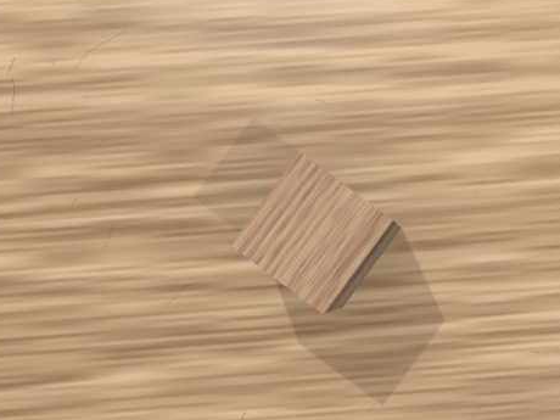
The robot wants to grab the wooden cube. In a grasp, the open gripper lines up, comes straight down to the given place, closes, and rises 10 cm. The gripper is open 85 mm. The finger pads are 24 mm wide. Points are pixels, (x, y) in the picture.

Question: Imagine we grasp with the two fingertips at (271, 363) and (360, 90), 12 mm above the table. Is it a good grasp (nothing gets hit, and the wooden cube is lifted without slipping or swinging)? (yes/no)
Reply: yes
